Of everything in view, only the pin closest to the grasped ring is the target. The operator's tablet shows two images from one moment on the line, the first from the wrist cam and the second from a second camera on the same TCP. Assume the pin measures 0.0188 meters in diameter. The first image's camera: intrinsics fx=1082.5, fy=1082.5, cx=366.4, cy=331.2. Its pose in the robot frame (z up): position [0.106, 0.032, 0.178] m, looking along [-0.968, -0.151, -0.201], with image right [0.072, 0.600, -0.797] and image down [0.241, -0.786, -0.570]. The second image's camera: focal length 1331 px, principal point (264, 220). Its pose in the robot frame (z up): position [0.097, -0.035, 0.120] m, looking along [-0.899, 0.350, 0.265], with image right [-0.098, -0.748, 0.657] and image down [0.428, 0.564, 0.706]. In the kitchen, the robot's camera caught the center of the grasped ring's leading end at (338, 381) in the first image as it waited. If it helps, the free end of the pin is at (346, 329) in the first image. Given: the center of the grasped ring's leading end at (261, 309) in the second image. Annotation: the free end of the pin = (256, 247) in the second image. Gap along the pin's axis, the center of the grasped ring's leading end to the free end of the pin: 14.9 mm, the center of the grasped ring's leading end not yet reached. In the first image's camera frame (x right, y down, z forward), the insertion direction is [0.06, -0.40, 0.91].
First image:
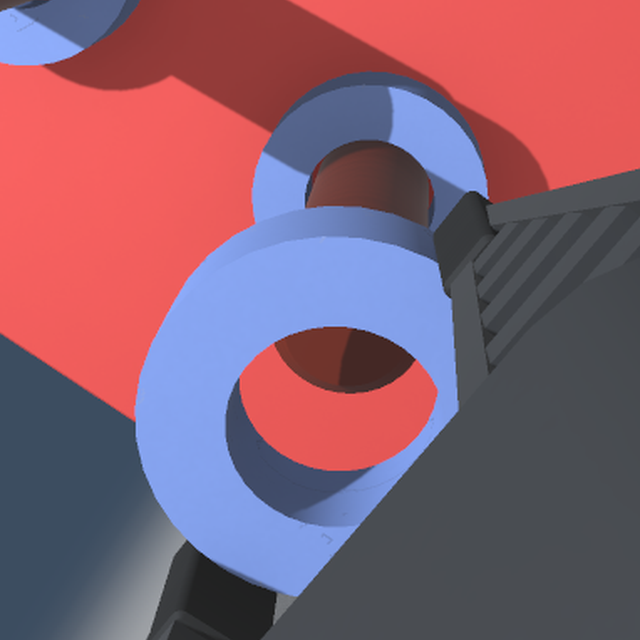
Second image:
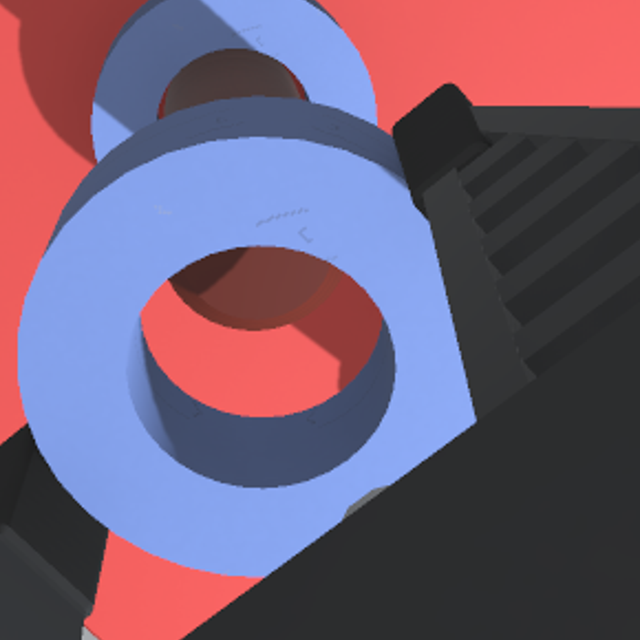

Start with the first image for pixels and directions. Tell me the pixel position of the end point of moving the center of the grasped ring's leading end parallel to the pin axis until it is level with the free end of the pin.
(348, 325)
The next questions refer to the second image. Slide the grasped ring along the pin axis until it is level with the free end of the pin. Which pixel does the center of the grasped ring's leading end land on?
(252, 252)
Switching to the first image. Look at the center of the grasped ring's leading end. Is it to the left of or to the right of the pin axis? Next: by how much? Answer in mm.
0 mm
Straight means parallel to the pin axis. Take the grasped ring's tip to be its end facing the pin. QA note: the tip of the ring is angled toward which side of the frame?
Left
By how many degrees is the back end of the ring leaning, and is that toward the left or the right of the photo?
2°, toward the right.
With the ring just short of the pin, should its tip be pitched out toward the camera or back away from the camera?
Out toward the camera
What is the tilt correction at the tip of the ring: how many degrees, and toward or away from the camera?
4° toward the camera
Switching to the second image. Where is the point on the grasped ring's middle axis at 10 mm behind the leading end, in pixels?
(261, 361)
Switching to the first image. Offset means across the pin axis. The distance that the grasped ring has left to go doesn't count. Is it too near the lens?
Yes
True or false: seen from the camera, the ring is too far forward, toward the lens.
True
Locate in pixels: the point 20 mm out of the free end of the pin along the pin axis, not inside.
(331, 409)
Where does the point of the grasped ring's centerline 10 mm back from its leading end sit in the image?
(336, 422)
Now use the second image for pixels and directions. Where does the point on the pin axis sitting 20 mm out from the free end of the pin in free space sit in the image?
(270, 326)
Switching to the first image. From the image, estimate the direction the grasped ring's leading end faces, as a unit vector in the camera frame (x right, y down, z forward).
[0.00, -0.35, 0.94]
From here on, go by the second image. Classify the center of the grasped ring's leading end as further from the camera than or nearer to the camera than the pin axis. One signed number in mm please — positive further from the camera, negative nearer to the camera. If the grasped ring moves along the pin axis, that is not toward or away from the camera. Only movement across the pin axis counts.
0
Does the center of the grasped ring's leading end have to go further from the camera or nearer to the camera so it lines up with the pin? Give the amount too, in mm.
0 mm
